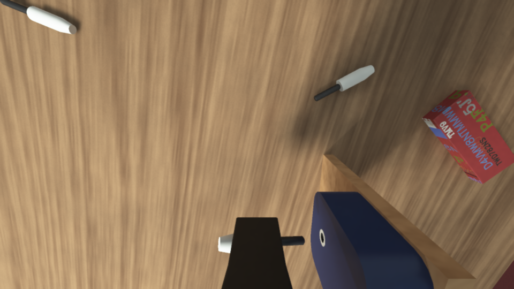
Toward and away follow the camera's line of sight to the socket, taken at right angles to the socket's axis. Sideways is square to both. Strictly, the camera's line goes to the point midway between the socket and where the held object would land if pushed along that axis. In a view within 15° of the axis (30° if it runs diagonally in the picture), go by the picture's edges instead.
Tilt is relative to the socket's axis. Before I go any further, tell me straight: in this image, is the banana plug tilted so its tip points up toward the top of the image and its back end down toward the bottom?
Yes
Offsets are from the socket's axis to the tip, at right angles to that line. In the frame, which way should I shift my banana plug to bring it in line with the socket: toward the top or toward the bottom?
top
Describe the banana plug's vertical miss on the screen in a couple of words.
Too far down
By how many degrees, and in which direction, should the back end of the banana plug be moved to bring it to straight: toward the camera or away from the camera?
18°, away from the camera
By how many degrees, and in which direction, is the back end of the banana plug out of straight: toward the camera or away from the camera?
18°, toward the camera
